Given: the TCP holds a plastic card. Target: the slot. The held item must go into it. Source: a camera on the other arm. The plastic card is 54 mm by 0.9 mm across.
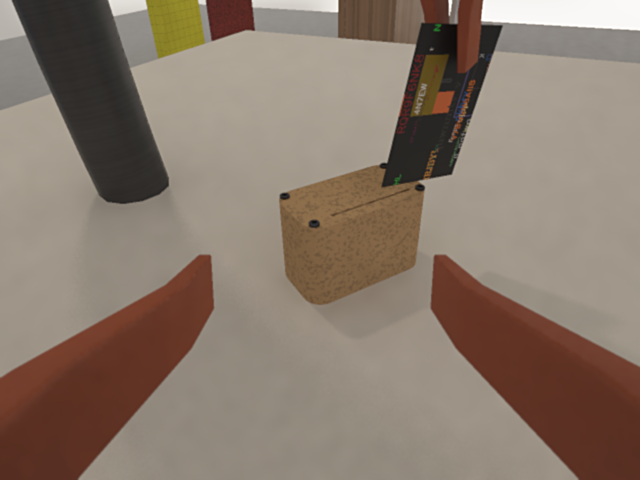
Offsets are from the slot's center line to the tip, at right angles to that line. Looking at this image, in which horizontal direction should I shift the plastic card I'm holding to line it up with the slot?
To the left.

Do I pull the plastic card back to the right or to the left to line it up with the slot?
left

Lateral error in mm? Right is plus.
25.4 mm

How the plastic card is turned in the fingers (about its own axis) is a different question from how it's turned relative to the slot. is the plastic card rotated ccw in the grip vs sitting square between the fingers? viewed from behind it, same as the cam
no

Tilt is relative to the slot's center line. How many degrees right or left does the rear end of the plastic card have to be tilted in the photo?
9° left.

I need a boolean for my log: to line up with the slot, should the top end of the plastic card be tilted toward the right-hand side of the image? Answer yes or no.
no

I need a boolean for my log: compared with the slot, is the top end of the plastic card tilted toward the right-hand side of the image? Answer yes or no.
yes

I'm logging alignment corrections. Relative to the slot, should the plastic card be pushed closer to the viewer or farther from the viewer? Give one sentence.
It should be pushed closer to the viewer.
